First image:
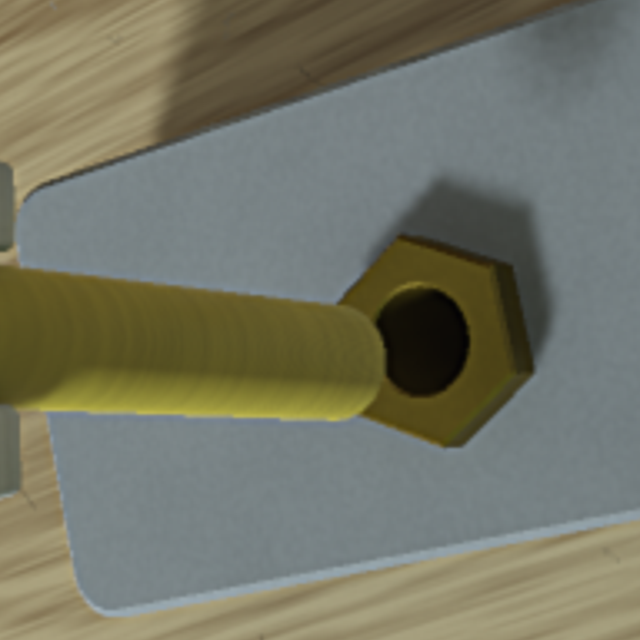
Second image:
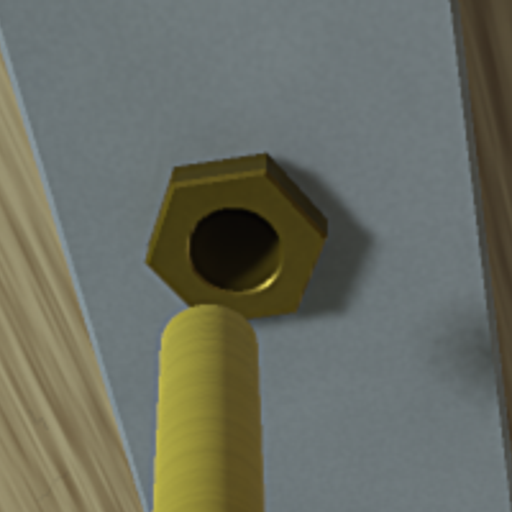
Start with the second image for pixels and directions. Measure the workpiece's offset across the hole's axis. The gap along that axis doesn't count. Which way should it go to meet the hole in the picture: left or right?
Right
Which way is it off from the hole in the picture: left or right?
Left
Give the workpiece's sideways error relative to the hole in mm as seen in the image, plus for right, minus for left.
-1.5 mm
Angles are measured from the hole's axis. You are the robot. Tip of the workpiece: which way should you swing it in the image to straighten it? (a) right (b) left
a
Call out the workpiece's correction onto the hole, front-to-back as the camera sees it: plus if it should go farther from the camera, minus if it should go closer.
-1.5 mm
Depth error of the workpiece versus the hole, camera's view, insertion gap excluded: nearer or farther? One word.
farther
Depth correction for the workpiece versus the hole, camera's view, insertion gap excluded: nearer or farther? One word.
nearer
